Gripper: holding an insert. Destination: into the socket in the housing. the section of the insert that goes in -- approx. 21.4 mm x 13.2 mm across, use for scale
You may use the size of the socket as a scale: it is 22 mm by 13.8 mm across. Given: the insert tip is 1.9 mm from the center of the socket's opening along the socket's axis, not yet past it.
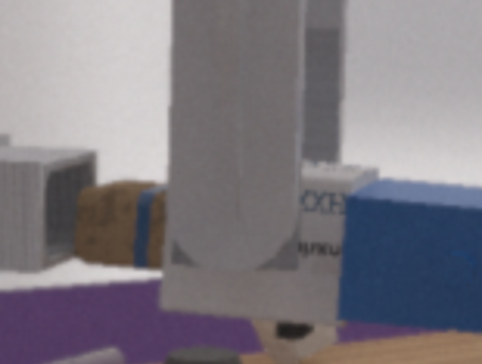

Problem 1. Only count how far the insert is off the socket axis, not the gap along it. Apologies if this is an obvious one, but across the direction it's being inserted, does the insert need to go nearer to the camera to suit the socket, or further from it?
nearer
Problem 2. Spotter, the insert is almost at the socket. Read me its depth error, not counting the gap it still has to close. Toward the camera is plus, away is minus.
-6.4 mm
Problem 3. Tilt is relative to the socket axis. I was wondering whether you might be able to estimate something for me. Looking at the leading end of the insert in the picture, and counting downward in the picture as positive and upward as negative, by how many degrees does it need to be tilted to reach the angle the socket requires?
+3°
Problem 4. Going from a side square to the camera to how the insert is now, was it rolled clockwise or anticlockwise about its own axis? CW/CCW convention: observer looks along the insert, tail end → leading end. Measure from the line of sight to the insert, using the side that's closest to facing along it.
anticlockwise
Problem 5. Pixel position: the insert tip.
[94, 219]
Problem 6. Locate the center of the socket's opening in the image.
[71, 208]
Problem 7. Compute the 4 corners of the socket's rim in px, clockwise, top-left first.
[47, 174], [94, 161], [93, 241], [45, 259]
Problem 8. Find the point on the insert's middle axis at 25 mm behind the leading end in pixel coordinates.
[237, 233]
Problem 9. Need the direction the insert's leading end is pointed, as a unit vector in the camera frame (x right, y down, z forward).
[-0.99, -0.08, 0.10]
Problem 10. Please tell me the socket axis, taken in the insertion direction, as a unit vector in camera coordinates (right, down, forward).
[-0.99, -0.03, 0.12]
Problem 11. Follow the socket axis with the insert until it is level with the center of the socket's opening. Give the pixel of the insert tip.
[84, 219]
